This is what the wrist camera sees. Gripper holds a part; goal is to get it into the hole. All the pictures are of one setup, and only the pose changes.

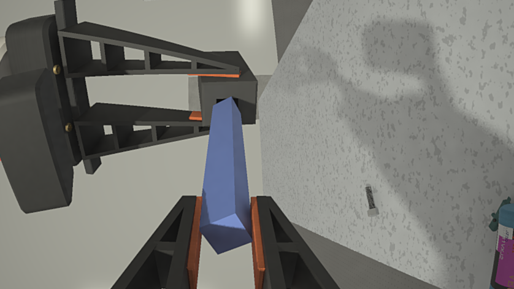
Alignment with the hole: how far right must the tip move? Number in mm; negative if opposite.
0.2

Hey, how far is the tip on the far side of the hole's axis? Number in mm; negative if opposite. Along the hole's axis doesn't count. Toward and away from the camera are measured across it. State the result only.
-0.1

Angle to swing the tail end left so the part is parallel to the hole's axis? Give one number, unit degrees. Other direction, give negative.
-5

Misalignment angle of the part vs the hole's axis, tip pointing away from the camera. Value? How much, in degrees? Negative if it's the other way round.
6

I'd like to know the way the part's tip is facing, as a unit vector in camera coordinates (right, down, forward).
[0.01, -0.46, 0.89]

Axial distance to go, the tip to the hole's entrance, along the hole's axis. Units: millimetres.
1.1 mm

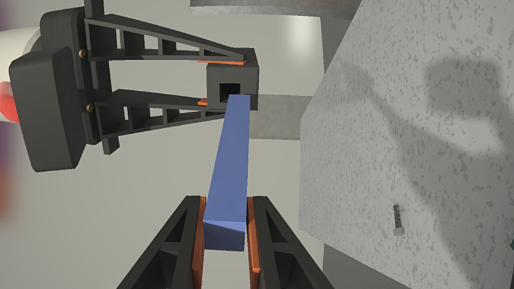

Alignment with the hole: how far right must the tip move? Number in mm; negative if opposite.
-4.8

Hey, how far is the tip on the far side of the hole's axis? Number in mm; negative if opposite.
1.3

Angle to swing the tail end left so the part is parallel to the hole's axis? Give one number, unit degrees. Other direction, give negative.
-2

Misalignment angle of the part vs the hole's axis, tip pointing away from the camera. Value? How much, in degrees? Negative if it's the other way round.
-1

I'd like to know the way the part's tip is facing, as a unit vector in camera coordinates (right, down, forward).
[0.08, -0.49, 0.87]

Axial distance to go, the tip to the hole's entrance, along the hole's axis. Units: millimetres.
12.2 mm

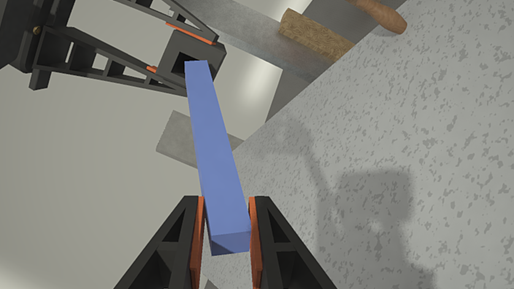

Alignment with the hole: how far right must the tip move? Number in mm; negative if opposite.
-4.7

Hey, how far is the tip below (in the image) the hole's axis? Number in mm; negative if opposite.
1.4

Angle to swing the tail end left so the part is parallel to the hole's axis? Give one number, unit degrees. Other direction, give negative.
8

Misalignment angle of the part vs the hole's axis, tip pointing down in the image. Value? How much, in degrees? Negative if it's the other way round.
-19

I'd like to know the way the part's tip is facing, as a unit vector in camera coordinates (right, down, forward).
[-0.16, -0.67, 0.72]

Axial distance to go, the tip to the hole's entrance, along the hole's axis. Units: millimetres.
Hard to tell from nearly end-on: about 0 to 7 mm. A look from the side would settle it.

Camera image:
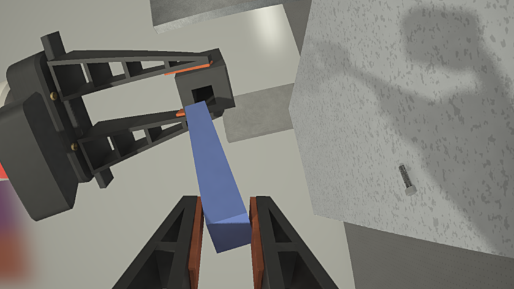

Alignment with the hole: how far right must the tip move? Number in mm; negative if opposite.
3.2

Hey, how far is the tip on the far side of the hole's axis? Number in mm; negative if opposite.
4.2

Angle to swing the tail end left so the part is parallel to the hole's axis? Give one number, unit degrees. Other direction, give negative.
5

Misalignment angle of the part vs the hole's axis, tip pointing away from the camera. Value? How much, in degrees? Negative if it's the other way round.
1

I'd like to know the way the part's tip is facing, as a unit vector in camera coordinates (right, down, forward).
[-0.16, -0.44, 0.88]

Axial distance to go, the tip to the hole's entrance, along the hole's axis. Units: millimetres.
11.2 mm

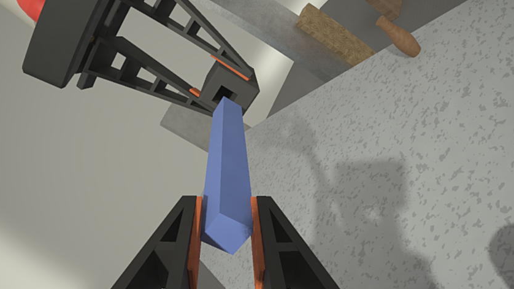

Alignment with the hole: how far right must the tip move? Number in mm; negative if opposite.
-1.7

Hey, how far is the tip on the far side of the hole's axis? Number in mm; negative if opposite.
-1.4

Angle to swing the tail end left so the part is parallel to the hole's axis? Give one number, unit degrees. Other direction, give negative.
1

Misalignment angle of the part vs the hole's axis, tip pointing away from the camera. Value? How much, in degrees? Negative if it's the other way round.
0

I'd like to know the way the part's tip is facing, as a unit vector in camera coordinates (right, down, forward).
[0.01, -0.46, 0.89]

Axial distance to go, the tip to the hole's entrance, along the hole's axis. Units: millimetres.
23.2 mm

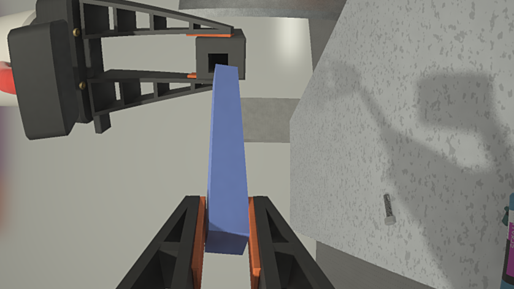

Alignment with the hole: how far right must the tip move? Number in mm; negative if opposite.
-3.7

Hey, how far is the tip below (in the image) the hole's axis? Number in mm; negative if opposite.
0.3

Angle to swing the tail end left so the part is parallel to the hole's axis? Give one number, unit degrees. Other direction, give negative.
1

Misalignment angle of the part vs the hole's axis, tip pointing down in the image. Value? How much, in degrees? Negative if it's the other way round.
-13

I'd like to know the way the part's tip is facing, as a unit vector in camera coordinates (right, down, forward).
[0.00, -0.65, 0.76]

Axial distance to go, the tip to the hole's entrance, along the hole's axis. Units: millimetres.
Hard to tell from nearly end-on: about 12 to 30 mm. A look from the side would settle it.

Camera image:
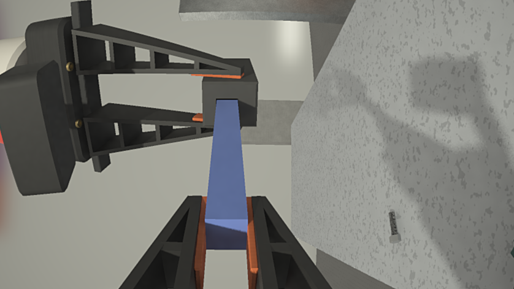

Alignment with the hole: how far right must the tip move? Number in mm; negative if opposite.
0.0

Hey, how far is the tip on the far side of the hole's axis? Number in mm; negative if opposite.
0.0

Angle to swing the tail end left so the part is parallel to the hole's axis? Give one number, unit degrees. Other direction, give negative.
0

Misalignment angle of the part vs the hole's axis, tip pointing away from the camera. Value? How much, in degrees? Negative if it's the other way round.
0

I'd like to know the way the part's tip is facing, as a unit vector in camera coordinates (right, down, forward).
[0.01, -0.46, 0.89]

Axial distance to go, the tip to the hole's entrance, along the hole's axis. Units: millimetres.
0.8 mm

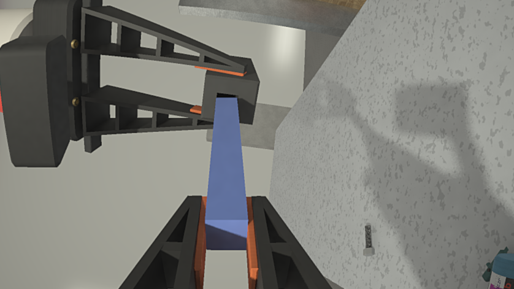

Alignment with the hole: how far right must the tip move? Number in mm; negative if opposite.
0.0

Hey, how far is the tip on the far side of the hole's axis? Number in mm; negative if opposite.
0.0

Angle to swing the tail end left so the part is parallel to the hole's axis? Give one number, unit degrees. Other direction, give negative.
0

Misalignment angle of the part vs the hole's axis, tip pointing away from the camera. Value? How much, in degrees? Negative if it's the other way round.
-1

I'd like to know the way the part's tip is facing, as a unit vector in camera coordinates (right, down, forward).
[0.01, -0.47, 0.88]

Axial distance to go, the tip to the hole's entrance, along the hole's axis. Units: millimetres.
4.8 mm
